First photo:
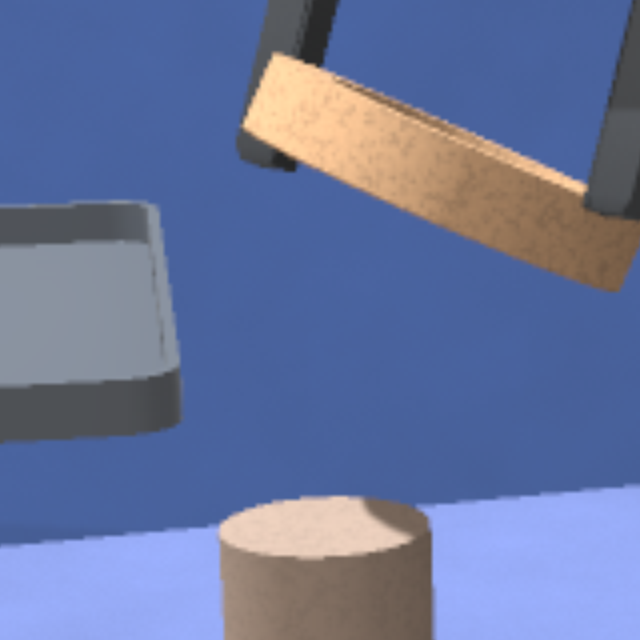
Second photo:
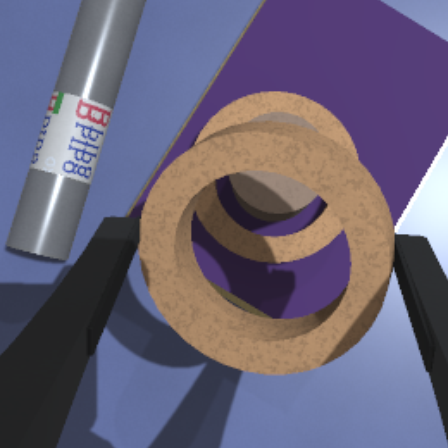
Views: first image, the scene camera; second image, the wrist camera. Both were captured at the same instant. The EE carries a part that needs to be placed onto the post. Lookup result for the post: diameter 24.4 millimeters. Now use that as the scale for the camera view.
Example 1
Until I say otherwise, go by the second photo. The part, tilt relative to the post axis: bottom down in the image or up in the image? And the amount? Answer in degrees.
Up, 22°
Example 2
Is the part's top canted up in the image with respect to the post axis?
No
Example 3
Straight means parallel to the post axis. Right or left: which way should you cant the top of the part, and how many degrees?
Right, 15 degrees
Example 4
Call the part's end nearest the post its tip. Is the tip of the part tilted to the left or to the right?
The tip is tilted to the right.
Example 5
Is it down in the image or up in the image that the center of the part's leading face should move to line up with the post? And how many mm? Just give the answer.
Up, 19.4 mm
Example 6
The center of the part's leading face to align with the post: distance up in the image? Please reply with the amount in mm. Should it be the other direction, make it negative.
19.4
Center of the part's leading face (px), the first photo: (431, 210)
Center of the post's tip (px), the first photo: (324, 526)
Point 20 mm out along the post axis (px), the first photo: (317, 357)
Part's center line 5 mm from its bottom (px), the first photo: (448, 170)
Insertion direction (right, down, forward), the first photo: [0.03, 0.96, 0.27]
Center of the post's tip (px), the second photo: (278, 162)
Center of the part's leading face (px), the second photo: (273, 240)
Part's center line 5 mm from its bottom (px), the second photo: (266, 249)
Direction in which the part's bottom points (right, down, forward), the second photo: [0.18, -0.27, 0.95]
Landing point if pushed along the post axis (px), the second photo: (269, 244)
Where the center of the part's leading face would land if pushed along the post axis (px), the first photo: (440, 488)
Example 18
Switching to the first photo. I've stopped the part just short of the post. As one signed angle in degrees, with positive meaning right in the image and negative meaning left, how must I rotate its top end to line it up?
-26°
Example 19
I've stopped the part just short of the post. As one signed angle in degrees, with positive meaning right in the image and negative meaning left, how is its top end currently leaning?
26°
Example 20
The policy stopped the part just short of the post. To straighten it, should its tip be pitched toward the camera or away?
Its tip should be pitched away from the camera.
